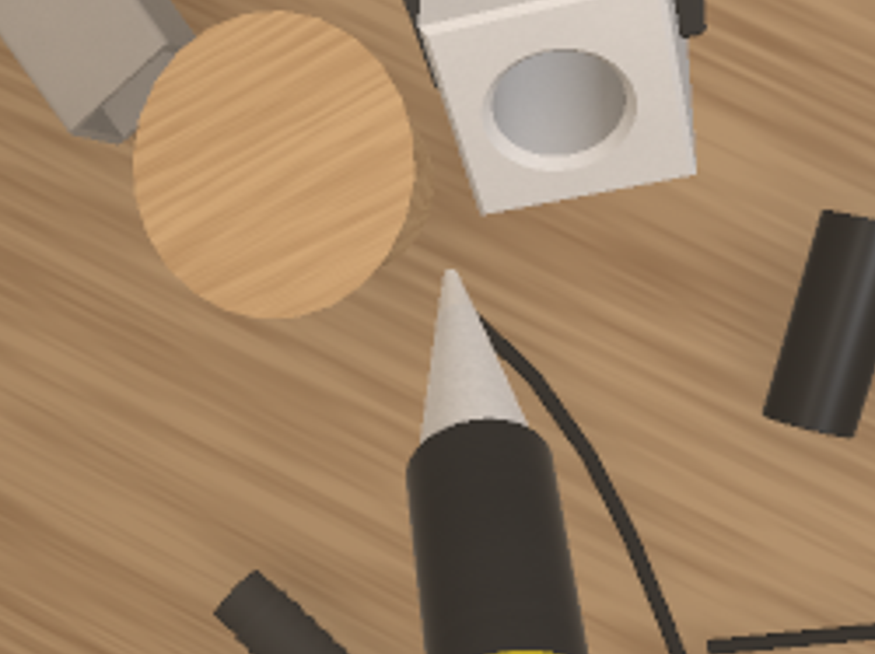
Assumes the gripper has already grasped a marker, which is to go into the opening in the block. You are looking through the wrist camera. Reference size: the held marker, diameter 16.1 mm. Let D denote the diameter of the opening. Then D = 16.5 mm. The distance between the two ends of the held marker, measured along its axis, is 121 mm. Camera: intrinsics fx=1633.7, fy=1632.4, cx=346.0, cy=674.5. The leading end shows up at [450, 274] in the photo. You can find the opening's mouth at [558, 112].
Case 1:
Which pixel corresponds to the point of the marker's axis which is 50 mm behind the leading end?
[498, 600]
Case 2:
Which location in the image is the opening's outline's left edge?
[492, 114]
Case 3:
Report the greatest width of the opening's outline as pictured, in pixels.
134 px
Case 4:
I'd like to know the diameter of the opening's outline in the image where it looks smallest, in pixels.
104 px
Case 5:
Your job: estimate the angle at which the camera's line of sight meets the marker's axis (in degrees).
40.9°
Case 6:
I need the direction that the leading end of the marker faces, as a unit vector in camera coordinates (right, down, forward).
[-0.06, -0.81, 0.59]
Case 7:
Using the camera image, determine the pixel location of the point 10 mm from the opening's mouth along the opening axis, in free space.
[559, 170]
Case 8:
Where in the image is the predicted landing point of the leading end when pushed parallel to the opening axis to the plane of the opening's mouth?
[454, 138]
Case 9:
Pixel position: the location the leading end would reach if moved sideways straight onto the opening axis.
[560, 249]
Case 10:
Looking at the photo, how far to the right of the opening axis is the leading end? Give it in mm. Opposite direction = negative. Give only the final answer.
-13.0
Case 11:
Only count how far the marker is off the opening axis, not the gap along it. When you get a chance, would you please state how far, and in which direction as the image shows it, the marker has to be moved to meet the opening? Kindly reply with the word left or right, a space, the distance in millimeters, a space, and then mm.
right 13.0 mm
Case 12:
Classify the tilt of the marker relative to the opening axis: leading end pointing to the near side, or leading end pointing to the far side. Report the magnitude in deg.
far side, 5.9°
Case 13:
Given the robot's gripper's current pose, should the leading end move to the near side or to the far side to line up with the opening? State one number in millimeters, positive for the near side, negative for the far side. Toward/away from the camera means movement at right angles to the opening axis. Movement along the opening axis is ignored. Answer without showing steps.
3.8
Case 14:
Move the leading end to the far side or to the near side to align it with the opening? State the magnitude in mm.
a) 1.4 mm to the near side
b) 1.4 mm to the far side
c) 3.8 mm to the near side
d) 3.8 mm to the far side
c
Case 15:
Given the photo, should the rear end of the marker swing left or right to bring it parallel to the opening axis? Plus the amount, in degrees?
left, 7.0°
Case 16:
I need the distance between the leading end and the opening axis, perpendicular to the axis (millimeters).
13.5 mm
